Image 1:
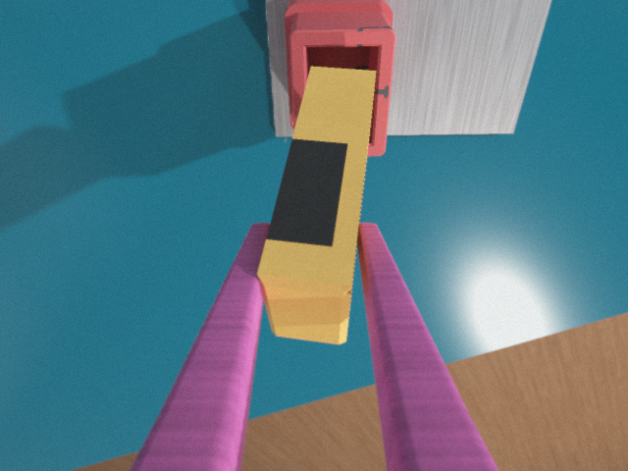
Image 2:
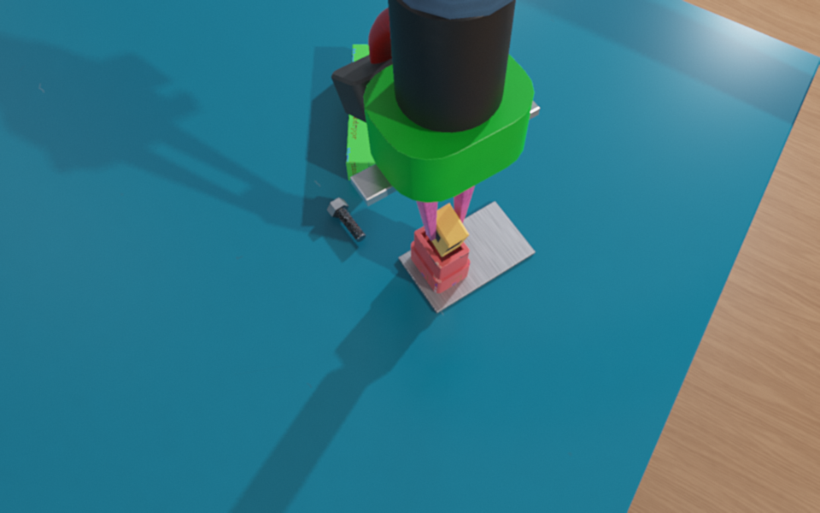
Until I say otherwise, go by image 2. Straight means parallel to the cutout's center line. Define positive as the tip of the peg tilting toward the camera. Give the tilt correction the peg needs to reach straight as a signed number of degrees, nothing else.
19
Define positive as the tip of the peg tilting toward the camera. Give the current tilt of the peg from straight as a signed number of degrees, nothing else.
-19
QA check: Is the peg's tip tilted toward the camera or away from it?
The tip is tilted 19° away from the camera.
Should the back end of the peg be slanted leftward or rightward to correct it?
It should be slanted leftward.
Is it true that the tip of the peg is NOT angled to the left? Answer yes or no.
no
